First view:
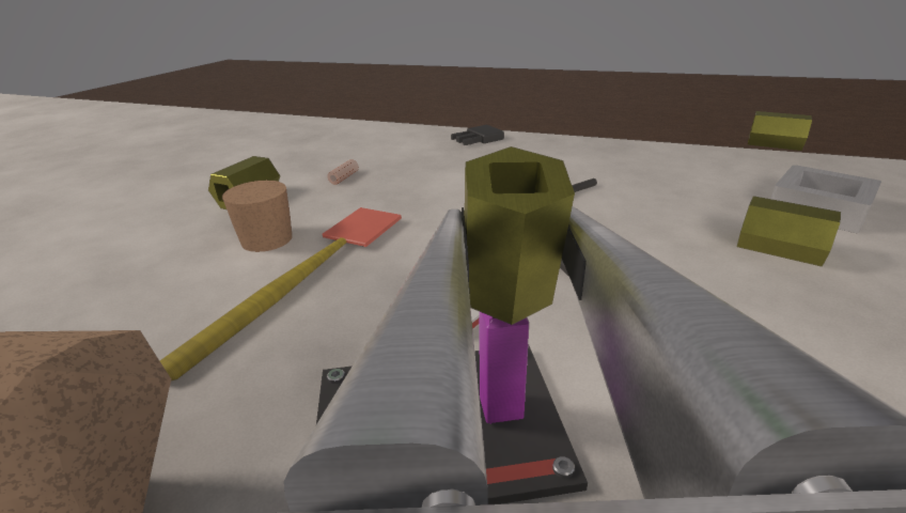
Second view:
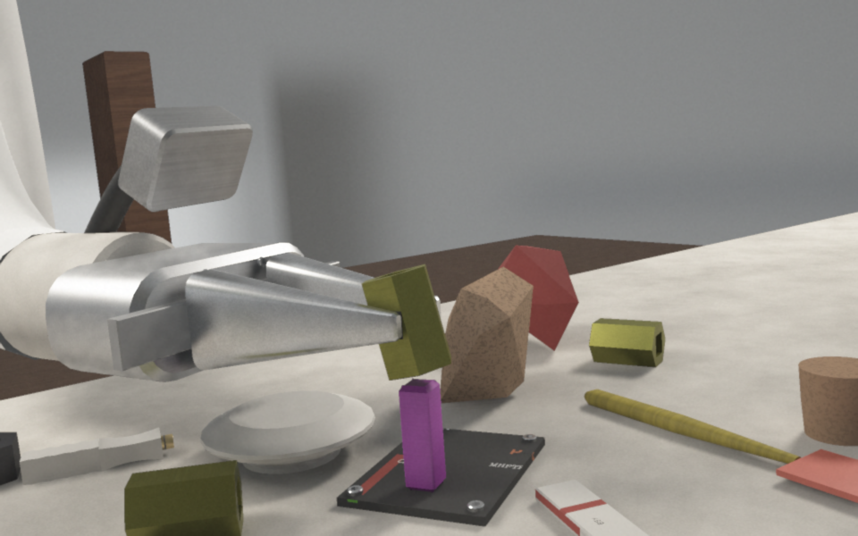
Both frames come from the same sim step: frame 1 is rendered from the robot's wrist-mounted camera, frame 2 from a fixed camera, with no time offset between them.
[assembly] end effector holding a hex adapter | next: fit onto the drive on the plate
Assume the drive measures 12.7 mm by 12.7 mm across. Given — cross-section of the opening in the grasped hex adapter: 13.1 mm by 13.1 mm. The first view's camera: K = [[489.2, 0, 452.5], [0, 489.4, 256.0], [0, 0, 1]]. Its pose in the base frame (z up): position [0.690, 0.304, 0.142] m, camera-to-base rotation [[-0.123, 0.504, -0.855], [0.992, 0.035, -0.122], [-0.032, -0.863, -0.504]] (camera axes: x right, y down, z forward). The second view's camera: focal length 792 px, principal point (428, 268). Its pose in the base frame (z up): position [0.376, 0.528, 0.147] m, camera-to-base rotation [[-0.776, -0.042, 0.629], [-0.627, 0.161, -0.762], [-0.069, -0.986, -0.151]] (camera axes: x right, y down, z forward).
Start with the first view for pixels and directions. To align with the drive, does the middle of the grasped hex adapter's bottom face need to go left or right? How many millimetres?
0.6 mm left
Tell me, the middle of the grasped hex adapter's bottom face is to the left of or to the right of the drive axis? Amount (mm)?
0.6 mm right
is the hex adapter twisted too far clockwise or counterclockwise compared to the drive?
clockwise
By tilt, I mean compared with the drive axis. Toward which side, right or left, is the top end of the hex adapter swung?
right
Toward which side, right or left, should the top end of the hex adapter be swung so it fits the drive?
left
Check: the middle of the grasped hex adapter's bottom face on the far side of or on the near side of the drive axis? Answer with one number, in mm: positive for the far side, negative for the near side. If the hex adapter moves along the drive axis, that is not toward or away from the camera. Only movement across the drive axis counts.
2.1
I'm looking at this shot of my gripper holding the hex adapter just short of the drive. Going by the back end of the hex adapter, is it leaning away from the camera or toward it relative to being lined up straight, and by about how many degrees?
Toward the camera, 13°
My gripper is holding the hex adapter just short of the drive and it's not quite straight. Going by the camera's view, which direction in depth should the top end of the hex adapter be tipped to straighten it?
Away from the camera
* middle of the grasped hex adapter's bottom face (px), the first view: (506, 287)
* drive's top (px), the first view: (503, 308)
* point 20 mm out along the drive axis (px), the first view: (505, 249)
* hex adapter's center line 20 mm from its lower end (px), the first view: (511, 235)
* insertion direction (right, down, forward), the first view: [0.03, 0.86, 0.50]
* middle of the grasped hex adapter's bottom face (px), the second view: (421, 369)
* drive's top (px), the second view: (418, 382)
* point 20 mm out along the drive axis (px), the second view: (415, 332)
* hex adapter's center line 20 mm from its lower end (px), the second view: (407, 319)
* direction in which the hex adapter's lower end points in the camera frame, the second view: [0.27, 0.96, 0.05]
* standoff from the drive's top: 5.9 mm
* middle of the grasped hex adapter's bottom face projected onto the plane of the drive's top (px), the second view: (422, 383)
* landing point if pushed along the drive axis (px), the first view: (505, 303)
